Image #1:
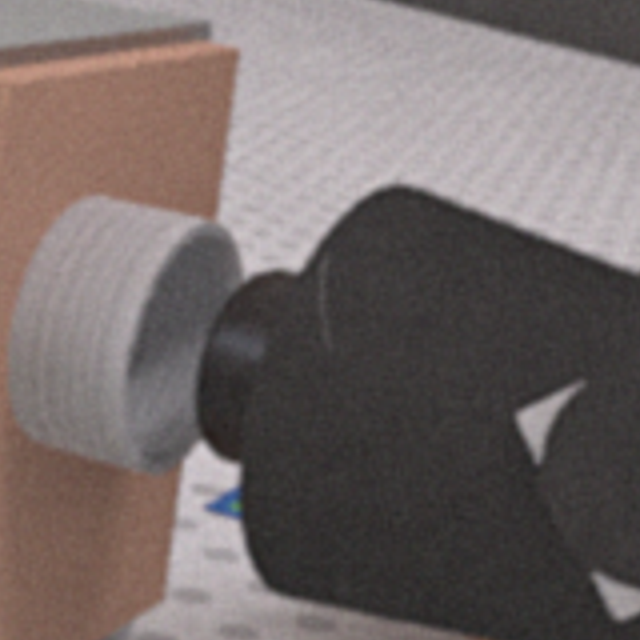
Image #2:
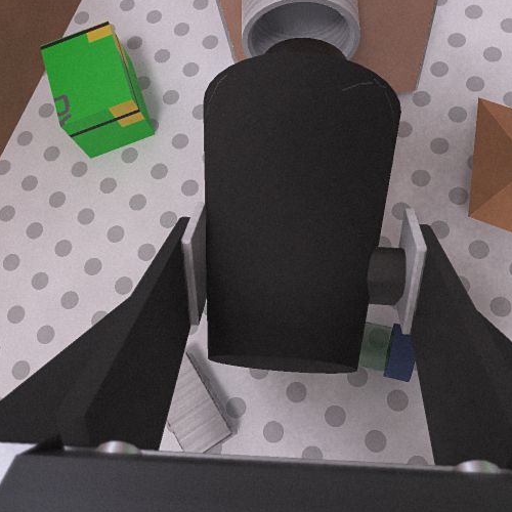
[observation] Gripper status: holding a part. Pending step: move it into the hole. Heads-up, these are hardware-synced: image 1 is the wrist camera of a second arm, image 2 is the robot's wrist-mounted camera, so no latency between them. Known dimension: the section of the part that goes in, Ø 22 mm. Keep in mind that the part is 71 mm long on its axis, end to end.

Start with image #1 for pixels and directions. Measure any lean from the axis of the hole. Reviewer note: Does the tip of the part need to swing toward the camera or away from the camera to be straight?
The tip needs to swing 5.3° toward the camera.

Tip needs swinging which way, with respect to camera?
Toward the camera.

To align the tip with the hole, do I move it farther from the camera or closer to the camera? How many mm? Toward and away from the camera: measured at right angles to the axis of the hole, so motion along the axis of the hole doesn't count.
Closer, 0.7 mm

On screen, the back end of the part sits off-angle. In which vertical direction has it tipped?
Down

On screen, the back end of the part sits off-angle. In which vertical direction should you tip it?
Up
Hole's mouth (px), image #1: (185,349)
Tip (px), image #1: (247,363)
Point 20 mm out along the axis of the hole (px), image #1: (352,393)
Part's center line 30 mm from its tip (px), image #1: (499,438)
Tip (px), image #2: (304,67)
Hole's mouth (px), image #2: (300,42)
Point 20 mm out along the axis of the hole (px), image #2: (303,114)
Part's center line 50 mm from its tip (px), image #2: (289,267)
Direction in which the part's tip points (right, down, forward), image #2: [0.08, -0.96, 0.27]
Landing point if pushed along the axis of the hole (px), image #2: (303,42)
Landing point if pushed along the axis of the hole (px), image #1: (188,348)

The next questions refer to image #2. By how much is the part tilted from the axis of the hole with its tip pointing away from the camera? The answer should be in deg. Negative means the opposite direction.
-0.4

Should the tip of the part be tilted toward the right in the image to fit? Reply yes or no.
no

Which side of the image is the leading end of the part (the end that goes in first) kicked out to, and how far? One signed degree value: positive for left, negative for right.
-5.6°
